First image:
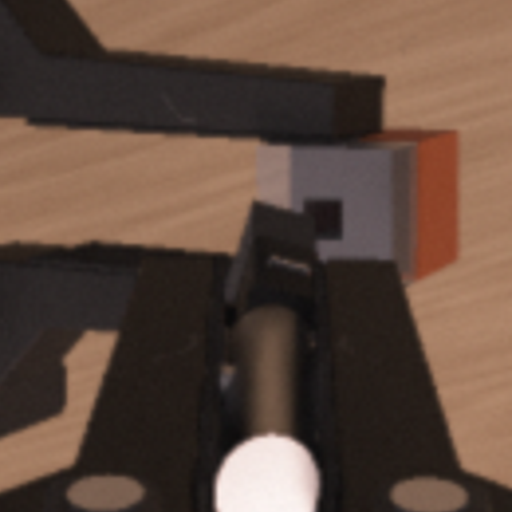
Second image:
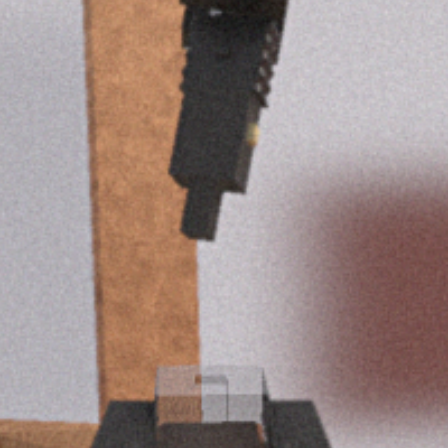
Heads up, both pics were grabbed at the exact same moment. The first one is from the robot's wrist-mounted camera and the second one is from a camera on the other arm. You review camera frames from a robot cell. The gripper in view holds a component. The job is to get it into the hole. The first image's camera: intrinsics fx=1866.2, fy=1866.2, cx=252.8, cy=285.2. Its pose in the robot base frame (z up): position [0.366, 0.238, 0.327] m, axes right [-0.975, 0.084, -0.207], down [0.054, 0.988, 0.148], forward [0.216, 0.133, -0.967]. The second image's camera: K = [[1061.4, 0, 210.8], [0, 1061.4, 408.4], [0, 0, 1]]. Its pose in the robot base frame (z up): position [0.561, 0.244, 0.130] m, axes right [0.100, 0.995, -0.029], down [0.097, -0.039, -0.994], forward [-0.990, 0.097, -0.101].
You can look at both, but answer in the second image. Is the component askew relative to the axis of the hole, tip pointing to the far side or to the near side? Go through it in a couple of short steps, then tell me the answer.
If it were straight, the component would be seen about 82° from end-on
It's seen about 104° from end-on
Its back end leans 104 - 82 = 22° to the far side, so its tip points to the near side
=> near side
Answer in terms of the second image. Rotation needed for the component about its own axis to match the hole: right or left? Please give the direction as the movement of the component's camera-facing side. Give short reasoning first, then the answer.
Across its tip, its midline runs from (183, 235) to (210, 238)
Matched to the hole, that would run from (182, 233) to (211, 239)
So it's rolled about 19° left
=> right
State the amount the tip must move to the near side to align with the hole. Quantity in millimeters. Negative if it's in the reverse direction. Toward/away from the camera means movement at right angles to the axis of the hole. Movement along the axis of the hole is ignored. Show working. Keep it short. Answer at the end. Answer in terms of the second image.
The second image: tip at (196, 236), hole at (210, 379)
The first image: tip at (269, 228), hole at (323, 219)
Let g be the gap along the axis, d the offset away from the second image's camera, and s the offset to the right in the second image
s ≈ -2.0 mm
In the second image it looks 20.8 mm out along the axis: 0.96 g + 0.27 d = 20.8
In the first image it looks 5.6 mm out along the axis: 0.38 g - 0.86 d + 0.35 s = 5.6
Solving: g = 21.1 mm, d = 2.0 mm
=> 2.0
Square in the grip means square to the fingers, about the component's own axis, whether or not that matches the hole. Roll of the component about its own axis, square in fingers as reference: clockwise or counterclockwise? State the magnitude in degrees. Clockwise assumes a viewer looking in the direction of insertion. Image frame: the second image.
16° clockwise
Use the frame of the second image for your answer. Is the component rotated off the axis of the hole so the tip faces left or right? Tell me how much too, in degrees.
11° left
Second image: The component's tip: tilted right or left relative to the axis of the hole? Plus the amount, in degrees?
11° left
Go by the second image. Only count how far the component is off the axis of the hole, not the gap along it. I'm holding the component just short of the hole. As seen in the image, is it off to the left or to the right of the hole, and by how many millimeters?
To the left, 2.0 mm
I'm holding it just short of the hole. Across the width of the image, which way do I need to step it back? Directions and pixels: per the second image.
To the right.
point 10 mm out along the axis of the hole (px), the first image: (290, 231)
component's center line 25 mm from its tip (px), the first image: (268, 319)
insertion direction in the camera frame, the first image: [0.39, -0.16, 0.90]
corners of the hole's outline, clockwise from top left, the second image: (194, 375), (226, 375), (227, 383), (194, 383)
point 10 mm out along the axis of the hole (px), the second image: (210, 313)
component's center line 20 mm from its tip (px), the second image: (221, 106)
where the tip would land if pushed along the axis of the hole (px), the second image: (197, 375)
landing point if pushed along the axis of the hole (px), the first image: (340, 203)
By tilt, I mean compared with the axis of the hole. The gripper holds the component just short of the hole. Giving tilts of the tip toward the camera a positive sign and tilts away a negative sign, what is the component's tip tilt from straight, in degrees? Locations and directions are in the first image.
-17°
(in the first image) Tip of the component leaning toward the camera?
No
